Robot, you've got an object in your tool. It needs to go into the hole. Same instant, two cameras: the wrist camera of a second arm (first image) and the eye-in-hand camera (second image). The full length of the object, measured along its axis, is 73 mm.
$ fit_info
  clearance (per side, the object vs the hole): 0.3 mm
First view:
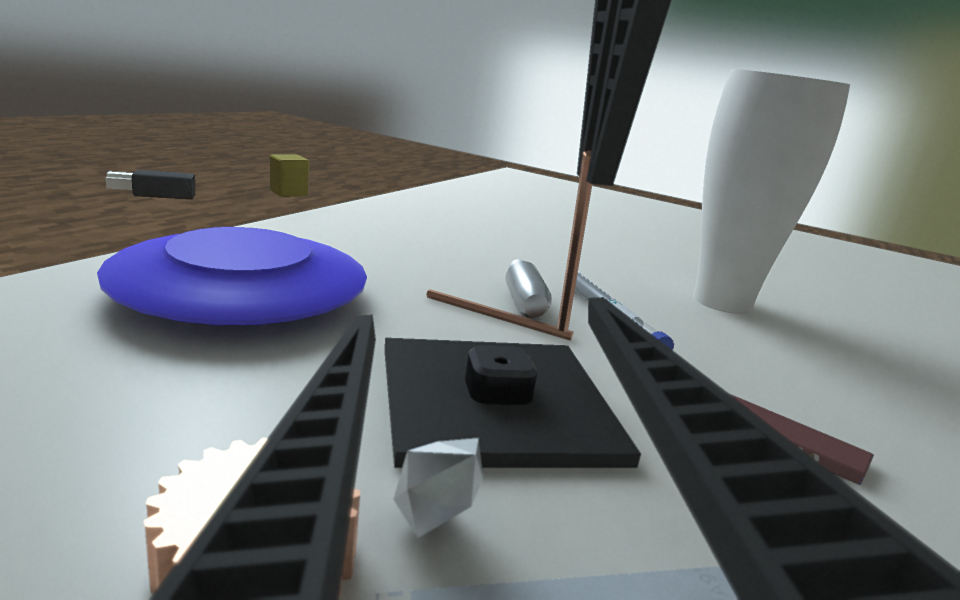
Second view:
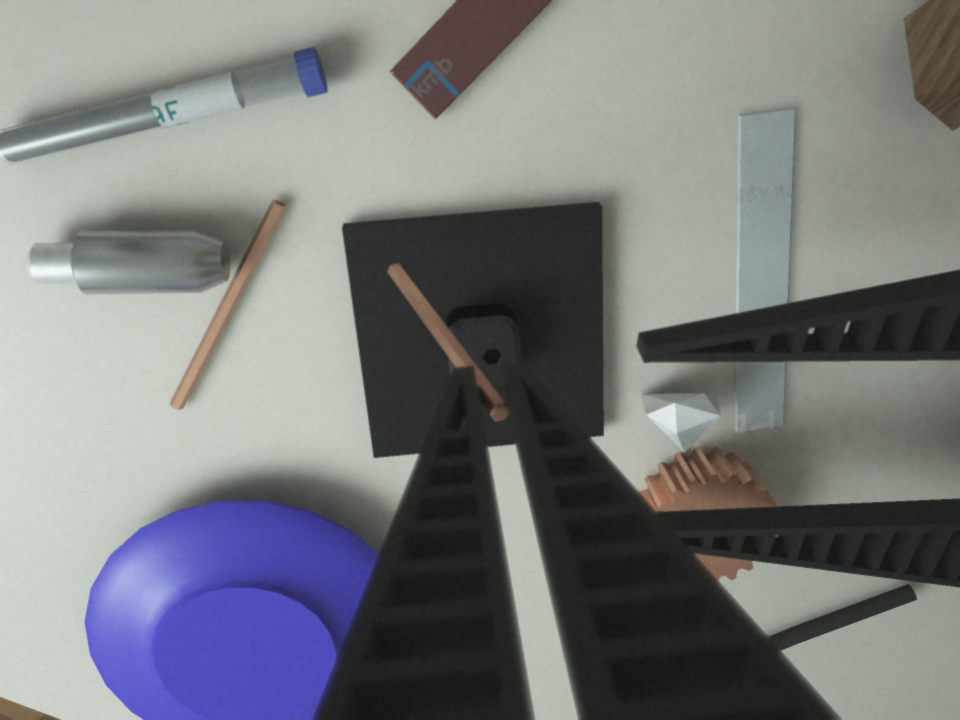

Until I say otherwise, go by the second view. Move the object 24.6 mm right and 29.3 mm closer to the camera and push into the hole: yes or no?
No. That move goes the wrong way. Swing the object's back end 17° left and 9° closer to the camera, pivoting on its leading end. Shift the object 24.6 mm right and 29.3 mm farther from the camera. Then push it straight in.
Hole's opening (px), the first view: (501, 360)
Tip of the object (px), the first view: (562, 328)
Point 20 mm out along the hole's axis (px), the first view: (510, 305)
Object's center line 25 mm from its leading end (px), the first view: (570, 276)
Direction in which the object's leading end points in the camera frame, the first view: [-0.03, 0.76, 0.65]
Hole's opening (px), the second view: (492, 357)
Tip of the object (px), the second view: (394, 270)
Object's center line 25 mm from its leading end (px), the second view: (424, 310)
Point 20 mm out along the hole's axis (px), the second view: (499, 386)
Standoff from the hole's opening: 1.6 mm
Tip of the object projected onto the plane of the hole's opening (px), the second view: (395, 268)
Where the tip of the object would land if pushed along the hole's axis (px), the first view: (561, 332)
